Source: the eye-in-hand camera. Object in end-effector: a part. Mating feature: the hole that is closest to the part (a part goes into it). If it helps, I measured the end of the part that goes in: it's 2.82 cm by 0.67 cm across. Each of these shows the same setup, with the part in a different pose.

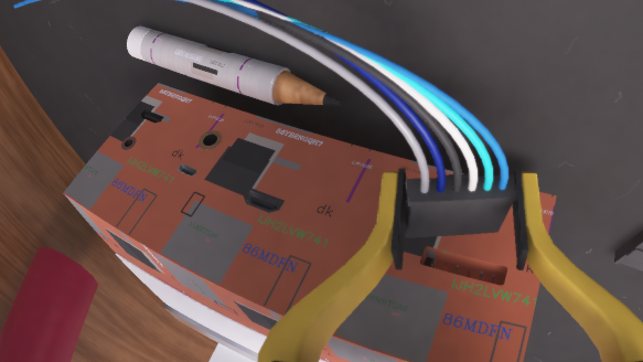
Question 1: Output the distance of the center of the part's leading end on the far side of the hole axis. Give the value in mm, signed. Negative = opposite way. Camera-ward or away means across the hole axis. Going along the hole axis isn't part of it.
1.0
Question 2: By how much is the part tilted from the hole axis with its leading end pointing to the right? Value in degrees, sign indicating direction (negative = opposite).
-8
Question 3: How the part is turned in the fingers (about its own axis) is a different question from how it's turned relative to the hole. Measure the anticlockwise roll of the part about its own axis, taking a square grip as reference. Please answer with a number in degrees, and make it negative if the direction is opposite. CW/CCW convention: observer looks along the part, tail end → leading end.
10

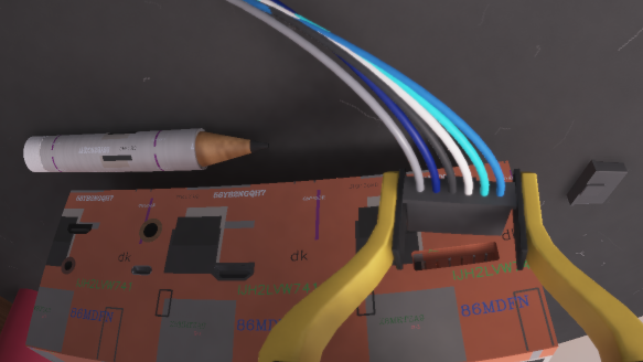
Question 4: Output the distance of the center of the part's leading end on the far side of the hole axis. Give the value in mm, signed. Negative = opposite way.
-0.3
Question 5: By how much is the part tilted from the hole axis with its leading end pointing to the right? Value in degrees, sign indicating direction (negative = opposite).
-4
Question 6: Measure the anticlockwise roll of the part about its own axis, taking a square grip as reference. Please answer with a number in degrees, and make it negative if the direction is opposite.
-1

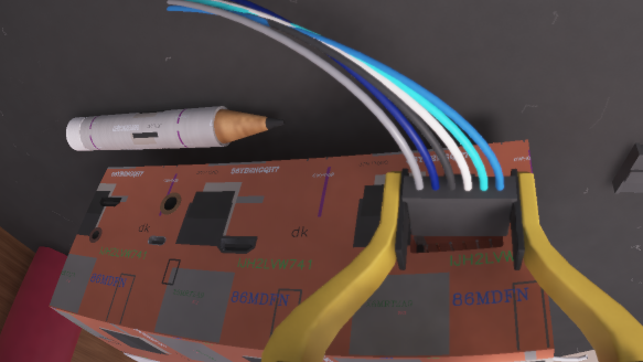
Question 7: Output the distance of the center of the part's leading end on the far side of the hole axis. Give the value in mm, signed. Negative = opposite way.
-0.7
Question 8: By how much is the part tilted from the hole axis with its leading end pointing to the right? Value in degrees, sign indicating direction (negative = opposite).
-8
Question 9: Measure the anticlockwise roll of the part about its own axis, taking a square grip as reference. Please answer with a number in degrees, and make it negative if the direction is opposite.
0

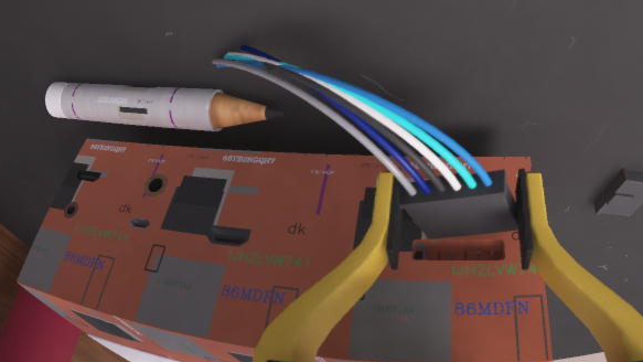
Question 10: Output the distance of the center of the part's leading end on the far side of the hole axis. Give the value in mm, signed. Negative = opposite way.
1.5
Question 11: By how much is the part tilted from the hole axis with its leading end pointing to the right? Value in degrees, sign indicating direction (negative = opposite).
19
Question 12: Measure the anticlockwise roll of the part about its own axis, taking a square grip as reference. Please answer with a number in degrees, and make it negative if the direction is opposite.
-4

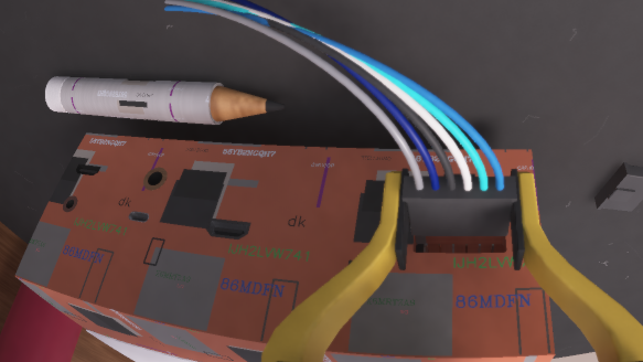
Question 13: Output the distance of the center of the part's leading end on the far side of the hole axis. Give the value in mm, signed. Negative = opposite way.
0.0
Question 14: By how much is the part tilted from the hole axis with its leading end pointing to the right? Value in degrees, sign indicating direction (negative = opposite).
0
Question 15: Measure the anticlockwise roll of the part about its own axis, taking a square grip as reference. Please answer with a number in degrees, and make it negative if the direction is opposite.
0

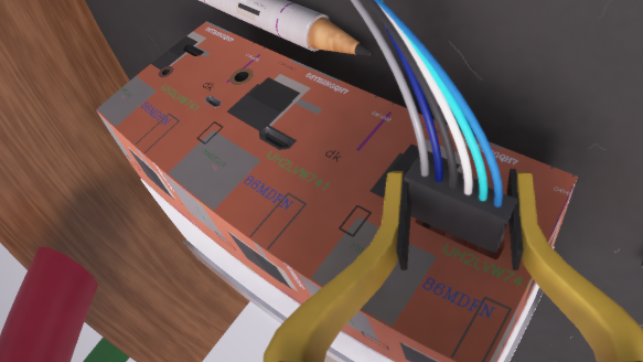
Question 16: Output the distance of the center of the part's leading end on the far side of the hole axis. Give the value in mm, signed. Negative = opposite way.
-2.2
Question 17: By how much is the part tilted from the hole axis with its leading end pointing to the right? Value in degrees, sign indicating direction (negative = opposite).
-3
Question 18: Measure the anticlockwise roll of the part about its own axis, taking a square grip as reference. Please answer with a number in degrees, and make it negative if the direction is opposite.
-25

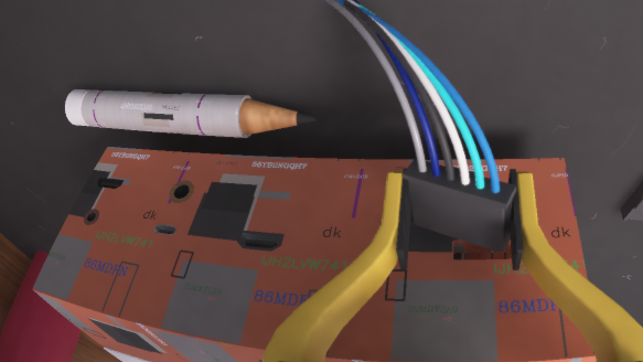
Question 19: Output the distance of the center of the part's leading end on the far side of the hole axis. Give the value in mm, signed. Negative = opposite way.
-1.6
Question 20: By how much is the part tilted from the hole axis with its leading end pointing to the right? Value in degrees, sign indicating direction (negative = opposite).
2
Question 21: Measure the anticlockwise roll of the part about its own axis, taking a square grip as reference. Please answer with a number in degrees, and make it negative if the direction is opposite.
-25

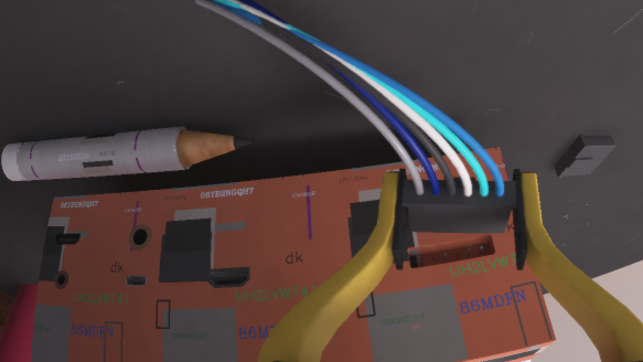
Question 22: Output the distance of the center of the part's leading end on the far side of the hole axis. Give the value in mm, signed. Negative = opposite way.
1.7
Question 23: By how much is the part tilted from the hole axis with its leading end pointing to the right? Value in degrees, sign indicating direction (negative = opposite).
0
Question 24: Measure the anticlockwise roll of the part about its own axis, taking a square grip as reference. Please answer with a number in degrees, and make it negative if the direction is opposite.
0
